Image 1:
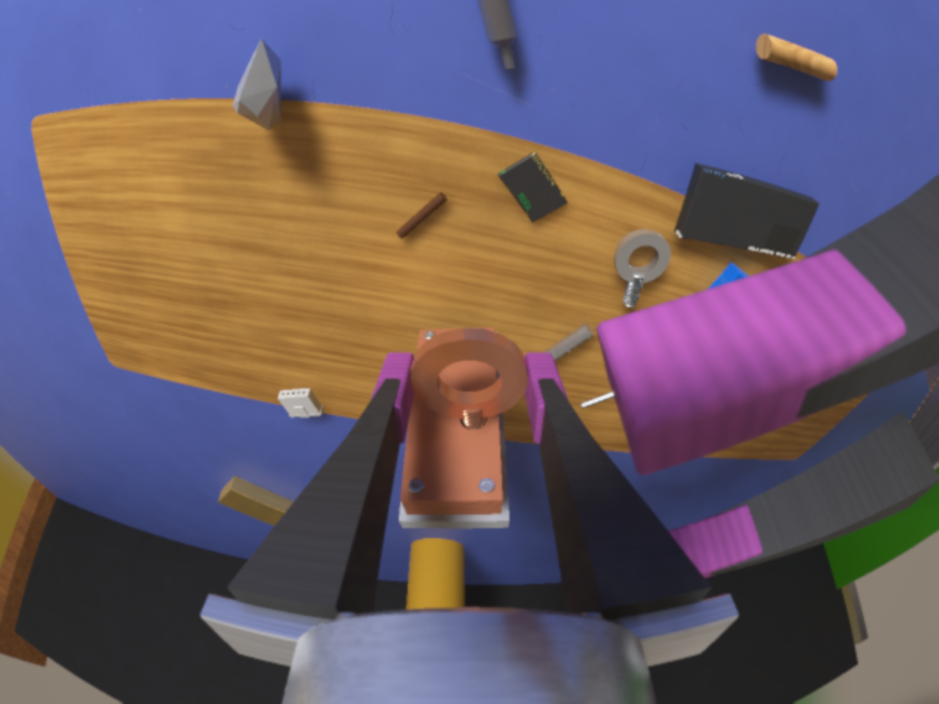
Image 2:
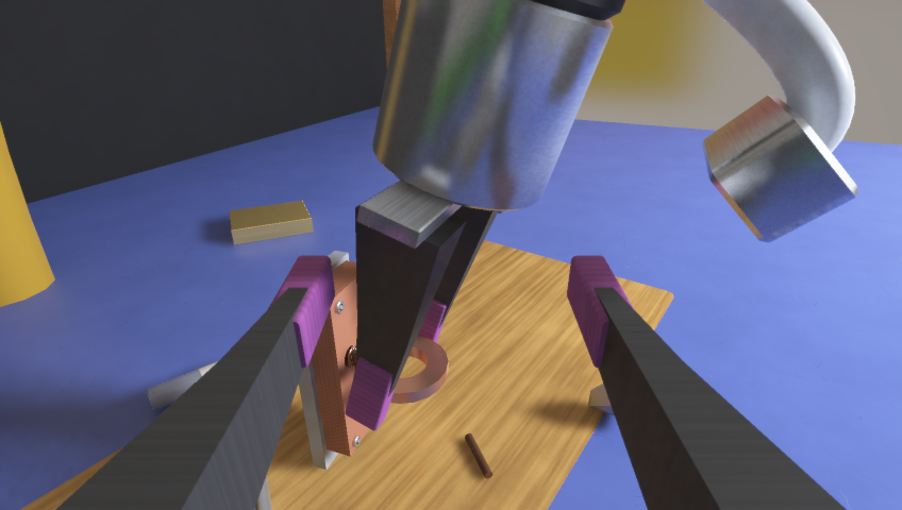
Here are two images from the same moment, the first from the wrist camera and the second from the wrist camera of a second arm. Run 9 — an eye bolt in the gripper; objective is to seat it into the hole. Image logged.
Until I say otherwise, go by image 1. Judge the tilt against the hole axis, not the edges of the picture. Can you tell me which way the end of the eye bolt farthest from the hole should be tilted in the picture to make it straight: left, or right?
Right
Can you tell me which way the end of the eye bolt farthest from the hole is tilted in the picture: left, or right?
Left
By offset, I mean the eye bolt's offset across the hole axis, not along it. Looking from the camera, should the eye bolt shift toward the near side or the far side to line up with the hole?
Far side
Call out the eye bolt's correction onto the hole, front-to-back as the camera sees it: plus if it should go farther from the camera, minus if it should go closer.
+1.8 mm
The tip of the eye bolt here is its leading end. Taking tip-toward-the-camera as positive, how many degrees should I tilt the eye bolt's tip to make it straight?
-1.9 degrees
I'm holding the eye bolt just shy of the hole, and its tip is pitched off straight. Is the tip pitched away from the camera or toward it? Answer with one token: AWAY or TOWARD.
TOWARD
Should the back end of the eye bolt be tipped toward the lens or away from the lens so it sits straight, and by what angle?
Toward the lens, 1.9°
